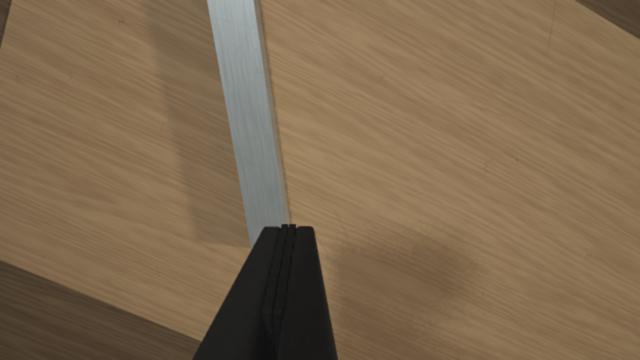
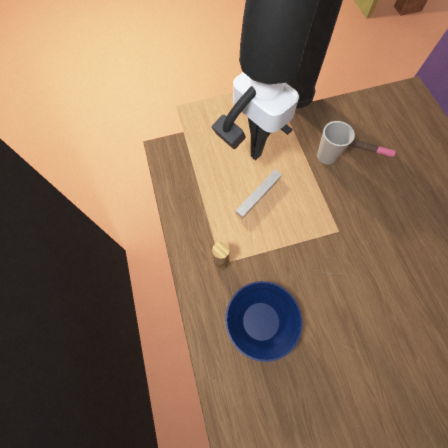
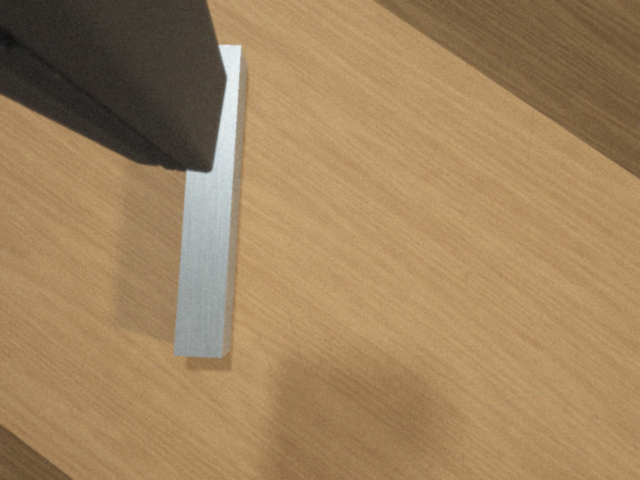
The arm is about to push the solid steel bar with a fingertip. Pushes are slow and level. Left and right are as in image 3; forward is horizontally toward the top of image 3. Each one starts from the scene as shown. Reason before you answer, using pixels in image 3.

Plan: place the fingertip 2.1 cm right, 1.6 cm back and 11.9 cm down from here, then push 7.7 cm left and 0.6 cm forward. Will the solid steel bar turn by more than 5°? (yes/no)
Center of mass: (213, 199)
Path: (316, 249) to (151, 237)
Looking along the push, its line passes 2.0 cm left of the center of mass.
Pushing on the left turns it clockwise.
Answer: yes

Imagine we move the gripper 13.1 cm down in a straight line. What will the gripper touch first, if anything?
Path of the gripper's tip: (184, 121) to (273, 219)
Height above the table: 12.3 cm to -0.8 cm
After 12.3 cm, a finger hits the table at (277, 200).
Answer: The table

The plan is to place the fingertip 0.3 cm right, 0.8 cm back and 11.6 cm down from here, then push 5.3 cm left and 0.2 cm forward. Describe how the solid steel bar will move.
Center of mass: (213, 199)
Path: (277, 231) to (162, 226)
Looking along the push, its line passes 1.3 cm left of the center of mass.
Pushing on the left turns it clockwise.
Answer: It slides, and turns clockwise by about 30° (seen from above).

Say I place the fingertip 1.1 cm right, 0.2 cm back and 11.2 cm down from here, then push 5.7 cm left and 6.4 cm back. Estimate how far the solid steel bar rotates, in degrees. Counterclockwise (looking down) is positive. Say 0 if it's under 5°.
Center of mass: (213, 199)
Path: (293, 218) to (162, 363)
Looking along the push, its line passes 3.4 cm left of the center of mass.
Pushing on the left turns it clockwise.
Answer: -19

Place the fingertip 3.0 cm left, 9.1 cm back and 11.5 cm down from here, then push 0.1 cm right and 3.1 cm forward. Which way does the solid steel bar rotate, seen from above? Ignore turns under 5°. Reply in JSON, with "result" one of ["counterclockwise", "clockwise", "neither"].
Center of mass: (213, 199)
Path: (198, 417) to (203, 346)
The line of the push goes through the center of mass.
That leaves almost no lever to turn it.
Answer: {"result": "neither"}
